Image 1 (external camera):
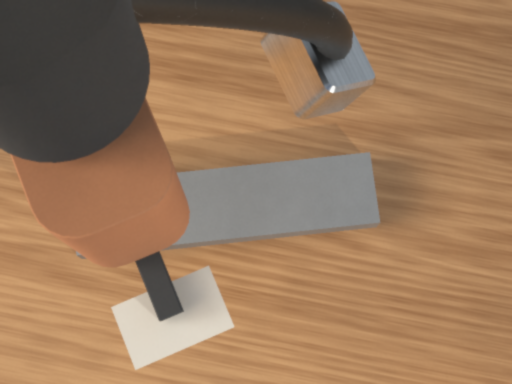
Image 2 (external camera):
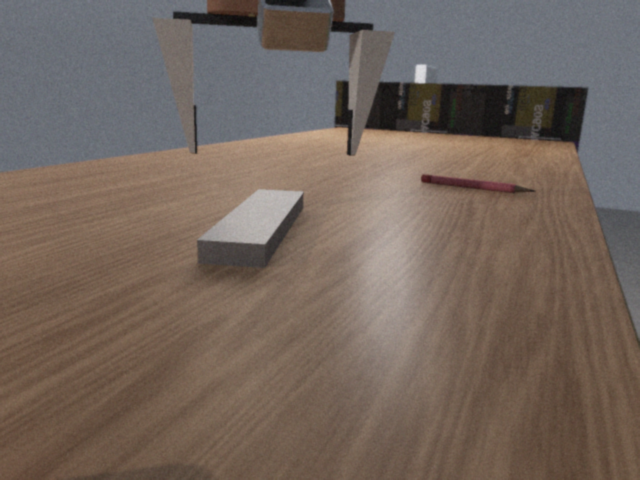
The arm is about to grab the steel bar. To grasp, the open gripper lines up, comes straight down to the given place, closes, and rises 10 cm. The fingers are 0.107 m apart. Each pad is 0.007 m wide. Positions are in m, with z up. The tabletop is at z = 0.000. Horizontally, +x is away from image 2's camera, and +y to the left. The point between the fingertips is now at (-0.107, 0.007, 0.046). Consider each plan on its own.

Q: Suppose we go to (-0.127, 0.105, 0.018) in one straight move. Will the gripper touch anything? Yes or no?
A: No

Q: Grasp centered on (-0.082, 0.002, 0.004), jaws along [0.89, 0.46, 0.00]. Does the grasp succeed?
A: No

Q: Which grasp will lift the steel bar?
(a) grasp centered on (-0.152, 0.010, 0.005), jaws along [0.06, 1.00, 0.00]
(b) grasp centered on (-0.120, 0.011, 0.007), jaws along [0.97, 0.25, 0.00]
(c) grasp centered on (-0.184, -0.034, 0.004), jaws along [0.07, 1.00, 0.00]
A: (a)

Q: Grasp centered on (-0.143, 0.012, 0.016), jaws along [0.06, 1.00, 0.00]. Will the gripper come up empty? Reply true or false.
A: true

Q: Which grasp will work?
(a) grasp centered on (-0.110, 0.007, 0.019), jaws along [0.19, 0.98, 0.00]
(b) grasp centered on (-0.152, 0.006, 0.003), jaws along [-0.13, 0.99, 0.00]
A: (b)
